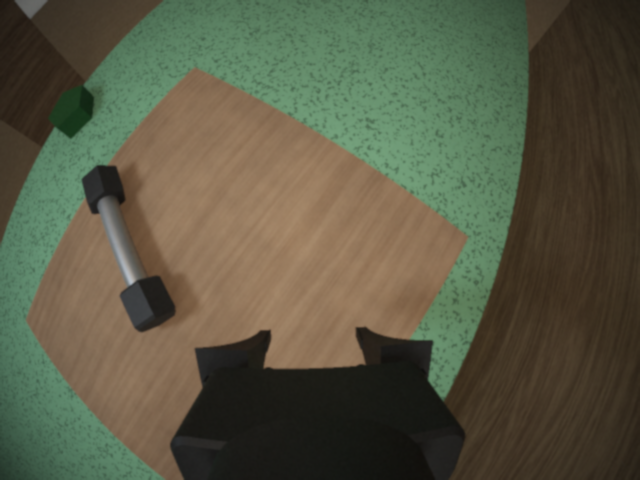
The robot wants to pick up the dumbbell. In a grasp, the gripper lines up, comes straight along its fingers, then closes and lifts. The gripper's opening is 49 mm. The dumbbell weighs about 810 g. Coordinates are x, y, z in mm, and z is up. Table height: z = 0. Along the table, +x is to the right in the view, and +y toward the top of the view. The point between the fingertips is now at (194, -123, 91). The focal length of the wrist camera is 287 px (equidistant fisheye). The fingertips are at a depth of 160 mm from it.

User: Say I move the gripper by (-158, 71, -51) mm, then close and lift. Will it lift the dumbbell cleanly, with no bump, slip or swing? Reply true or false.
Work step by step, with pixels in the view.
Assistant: Open fingertips: (116, 233) and (158, 231)
Their height above the table: 40 mm
Way in: clear.
Between the pads: nothing. They close 9 mm short of it.
Answer: false
